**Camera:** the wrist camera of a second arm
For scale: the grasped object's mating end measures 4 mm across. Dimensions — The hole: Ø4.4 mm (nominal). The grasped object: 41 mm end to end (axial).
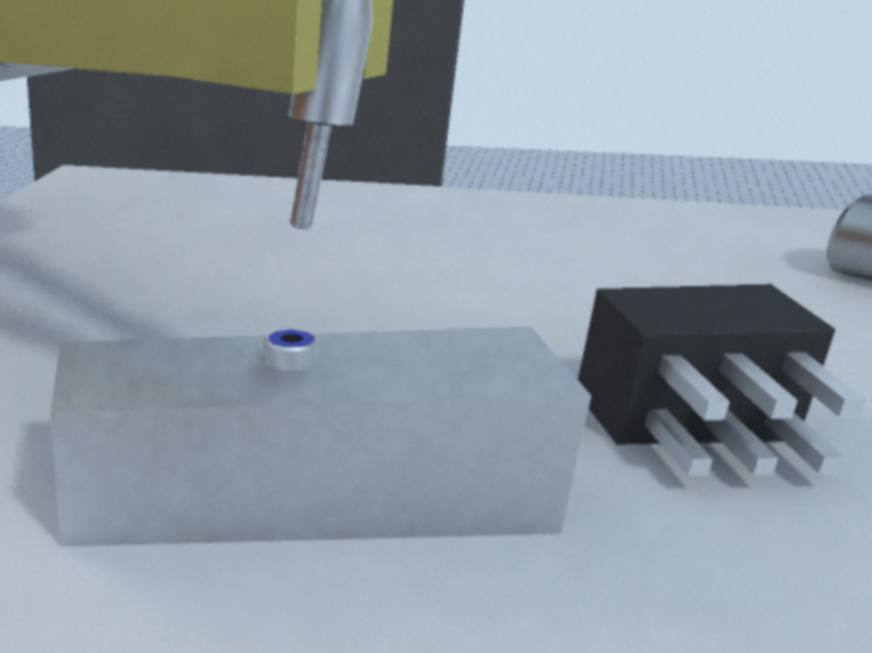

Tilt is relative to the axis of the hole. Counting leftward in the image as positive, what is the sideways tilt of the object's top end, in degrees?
-7.6°
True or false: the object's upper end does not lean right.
false
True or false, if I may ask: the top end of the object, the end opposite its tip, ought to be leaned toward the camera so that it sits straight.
True
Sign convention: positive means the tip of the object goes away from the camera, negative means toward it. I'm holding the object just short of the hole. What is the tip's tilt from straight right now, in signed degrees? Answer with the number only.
-7.3
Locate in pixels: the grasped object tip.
(300, 227)
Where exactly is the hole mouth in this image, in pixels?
(291, 338)
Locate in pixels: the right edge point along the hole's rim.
(303, 338)
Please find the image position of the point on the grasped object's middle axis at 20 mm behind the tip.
(322, 107)
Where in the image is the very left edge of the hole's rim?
(279, 338)
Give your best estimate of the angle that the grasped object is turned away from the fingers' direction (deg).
90.4
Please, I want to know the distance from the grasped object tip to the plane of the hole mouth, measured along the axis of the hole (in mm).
21
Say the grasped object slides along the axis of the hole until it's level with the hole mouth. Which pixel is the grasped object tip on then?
(293, 339)
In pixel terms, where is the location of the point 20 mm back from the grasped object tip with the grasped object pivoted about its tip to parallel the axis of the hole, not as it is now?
(306, 108)
